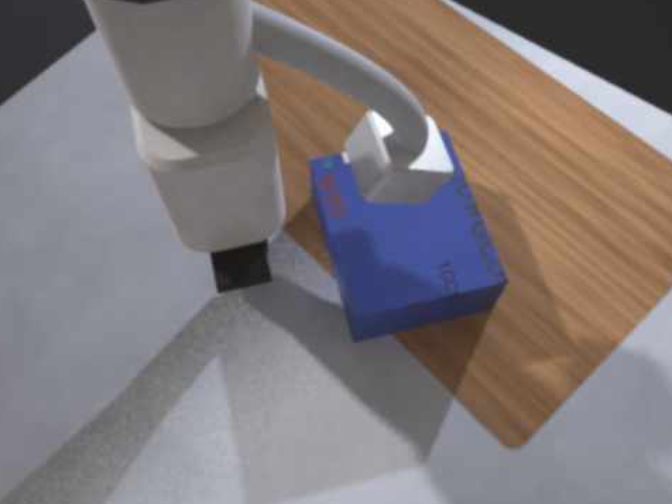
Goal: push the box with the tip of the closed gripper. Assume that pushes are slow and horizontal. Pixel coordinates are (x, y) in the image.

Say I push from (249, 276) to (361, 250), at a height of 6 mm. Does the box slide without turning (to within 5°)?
Yes
